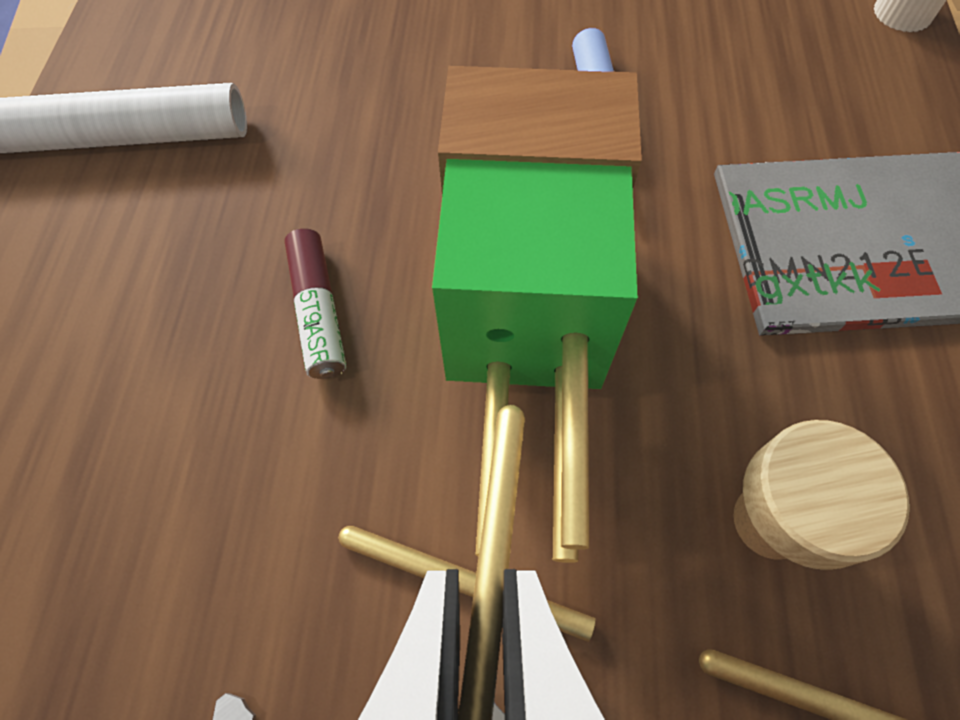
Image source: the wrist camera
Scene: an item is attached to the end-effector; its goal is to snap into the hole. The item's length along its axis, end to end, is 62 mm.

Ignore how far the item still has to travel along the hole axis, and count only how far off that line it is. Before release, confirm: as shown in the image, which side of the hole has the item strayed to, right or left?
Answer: Right
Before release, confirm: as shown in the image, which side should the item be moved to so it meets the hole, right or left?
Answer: Left
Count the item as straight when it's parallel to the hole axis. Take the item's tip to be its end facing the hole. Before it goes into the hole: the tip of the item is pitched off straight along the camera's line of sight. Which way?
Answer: Away from the lens
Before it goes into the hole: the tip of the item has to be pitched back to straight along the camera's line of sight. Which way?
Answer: Toward the lens
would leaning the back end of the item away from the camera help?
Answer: yes
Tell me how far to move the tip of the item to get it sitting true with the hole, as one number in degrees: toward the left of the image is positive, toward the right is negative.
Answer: 4°
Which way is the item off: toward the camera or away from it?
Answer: Toward the camera, 7 mm.
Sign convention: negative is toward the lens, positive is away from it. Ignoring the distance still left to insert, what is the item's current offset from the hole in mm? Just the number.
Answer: -7
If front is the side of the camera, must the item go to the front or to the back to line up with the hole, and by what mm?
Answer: To the back, 7 mm.
